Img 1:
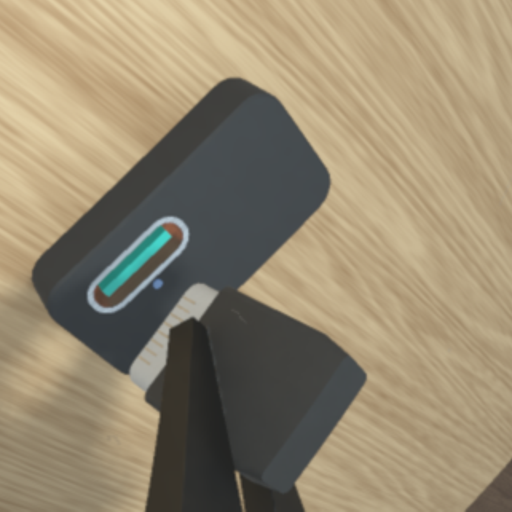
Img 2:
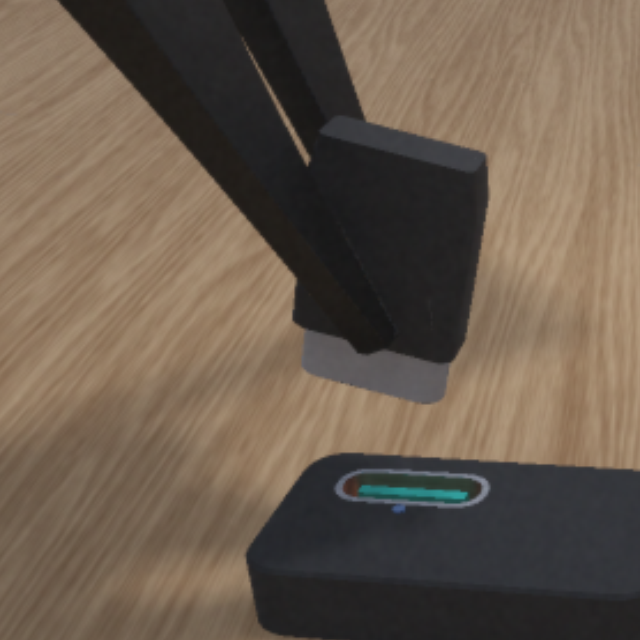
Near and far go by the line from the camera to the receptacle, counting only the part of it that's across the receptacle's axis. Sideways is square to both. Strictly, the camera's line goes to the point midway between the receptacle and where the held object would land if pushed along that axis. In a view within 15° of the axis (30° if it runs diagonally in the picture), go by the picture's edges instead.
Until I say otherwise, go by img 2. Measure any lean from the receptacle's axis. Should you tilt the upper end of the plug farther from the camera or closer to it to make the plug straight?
farther
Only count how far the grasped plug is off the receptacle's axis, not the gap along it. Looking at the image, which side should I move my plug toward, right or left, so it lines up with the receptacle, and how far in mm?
Right, 3.7 mm
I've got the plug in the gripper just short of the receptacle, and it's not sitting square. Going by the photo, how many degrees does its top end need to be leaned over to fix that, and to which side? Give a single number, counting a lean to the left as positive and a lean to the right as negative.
13°
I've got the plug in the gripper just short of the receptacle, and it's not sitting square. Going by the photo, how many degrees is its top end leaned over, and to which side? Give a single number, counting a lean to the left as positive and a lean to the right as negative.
-13°
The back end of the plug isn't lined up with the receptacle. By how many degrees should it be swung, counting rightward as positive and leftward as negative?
-13°
